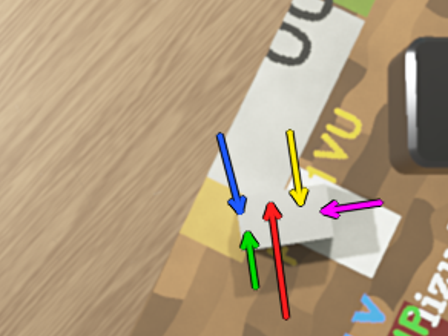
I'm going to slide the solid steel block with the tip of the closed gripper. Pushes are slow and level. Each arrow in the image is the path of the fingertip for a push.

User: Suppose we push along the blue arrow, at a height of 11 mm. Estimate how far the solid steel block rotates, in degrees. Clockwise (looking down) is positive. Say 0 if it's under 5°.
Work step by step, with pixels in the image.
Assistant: The push goes from (220, 135) to (240, 211).
In the image, it goes mostly down.
The center of mass is at (285, 217).
The push's line passes left of the center of mass.
Pushing down, left of the center of mass, turns it counterclockwise.
Answer: -28
